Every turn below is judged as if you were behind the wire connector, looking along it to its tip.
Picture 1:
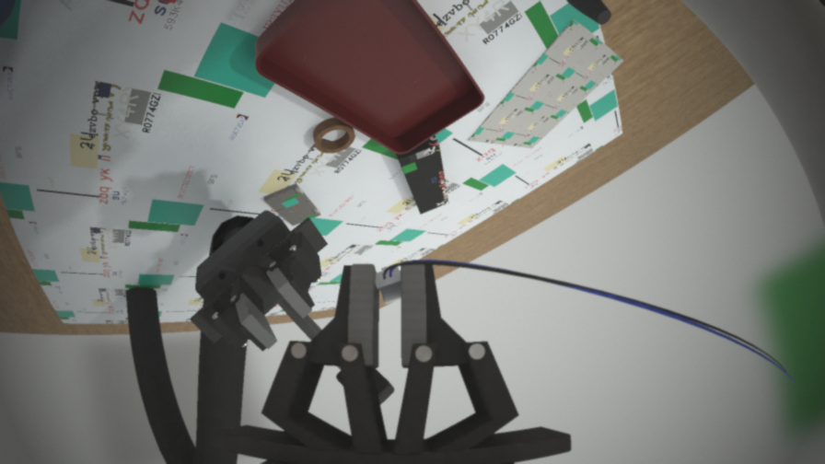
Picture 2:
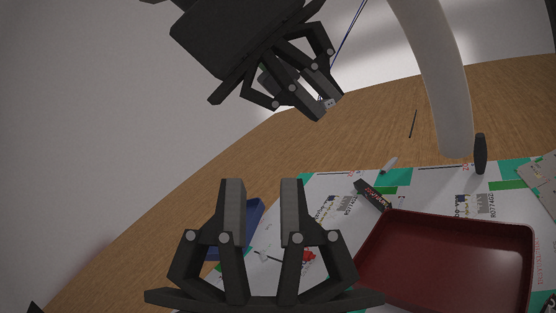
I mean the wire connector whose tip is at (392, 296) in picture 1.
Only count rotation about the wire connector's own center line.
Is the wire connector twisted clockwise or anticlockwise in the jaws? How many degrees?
Anticlockwise, 19°
